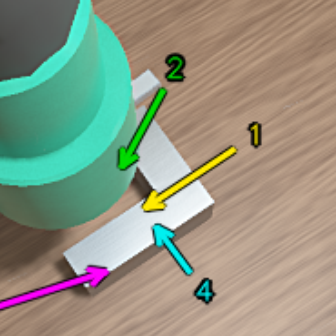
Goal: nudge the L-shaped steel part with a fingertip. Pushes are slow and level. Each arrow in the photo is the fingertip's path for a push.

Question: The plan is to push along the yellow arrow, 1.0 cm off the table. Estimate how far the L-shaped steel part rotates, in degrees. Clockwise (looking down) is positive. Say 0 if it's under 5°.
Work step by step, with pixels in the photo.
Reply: The push goes from (233, 150) to (146, 207).
In the photo, it goes mostly left.
The center of mass is at (144, 206).
The push's line passes through the center of mass.
Pushing left, through the center of mass, slides it with almost no turn.
Answer: 0
